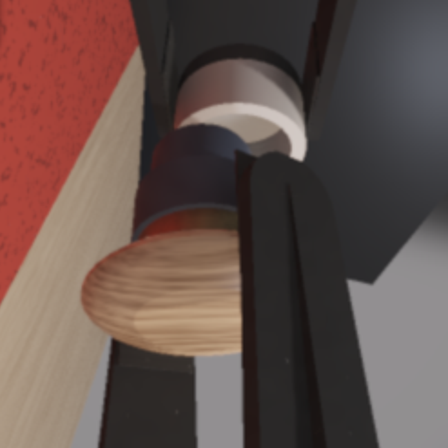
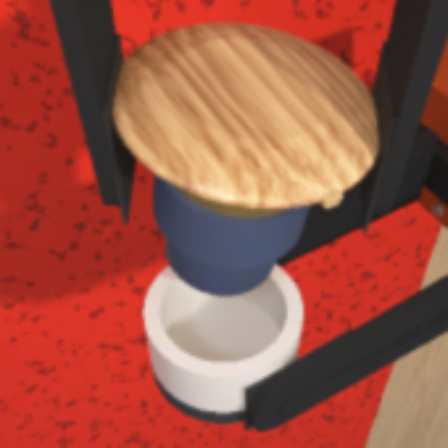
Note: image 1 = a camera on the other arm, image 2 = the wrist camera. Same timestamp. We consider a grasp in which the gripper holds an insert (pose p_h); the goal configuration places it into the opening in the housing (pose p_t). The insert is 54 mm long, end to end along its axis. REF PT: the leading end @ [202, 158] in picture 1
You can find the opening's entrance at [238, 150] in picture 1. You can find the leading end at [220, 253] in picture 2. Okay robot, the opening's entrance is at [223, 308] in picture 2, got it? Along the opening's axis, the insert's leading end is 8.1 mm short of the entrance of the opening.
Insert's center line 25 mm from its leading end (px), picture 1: [203, 225]
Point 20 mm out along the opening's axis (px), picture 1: [237, 203]
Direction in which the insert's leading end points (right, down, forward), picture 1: [-0.05, -0.79, 0.62]
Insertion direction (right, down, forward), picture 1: [0.03, -0.85, 0.53]
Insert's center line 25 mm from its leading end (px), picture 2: [233, 186]
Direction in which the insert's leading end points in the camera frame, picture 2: [-0.15, 0.57, 0.81]
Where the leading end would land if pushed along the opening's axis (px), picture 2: [220, 273]
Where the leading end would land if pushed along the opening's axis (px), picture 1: [203, 138]
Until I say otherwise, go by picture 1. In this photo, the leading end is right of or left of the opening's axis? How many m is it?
0.0110 m left
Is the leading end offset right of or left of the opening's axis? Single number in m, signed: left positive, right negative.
0.0110
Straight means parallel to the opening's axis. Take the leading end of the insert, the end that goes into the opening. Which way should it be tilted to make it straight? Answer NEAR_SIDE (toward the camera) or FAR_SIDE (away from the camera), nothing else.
NEAR_SIDE
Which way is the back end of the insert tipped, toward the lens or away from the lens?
Toward the lens
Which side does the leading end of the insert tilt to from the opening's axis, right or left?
Left
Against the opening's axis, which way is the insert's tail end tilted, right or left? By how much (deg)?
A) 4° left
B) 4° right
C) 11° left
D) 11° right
B
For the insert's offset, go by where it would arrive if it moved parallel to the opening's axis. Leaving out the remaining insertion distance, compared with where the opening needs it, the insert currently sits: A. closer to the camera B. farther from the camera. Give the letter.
A
